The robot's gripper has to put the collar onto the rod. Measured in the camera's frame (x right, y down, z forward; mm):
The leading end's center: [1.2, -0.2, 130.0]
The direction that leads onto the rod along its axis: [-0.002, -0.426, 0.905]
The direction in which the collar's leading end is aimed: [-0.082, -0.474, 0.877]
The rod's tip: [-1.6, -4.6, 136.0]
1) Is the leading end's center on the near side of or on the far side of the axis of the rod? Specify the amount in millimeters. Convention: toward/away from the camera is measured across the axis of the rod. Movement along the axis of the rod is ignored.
1.4 mm to the far side

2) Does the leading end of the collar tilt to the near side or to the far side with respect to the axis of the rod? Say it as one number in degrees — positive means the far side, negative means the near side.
-3

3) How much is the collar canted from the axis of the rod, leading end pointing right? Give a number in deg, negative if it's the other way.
-5

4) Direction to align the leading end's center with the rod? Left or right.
Left
